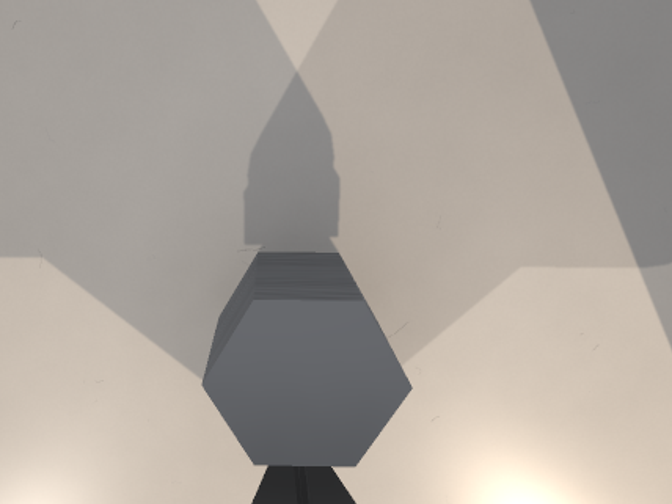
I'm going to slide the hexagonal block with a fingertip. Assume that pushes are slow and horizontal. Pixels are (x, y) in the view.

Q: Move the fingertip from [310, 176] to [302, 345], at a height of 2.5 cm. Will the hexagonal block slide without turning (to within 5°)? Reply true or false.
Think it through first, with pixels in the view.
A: In the view, it goes mostly down.
The center of mass is at [301, 347]. Projected to the push's height, it's at [302, 356].
The push's line passes through the center of mass.
Pushing down, through the center of mass, slides it with almost no turn.
Answer: true
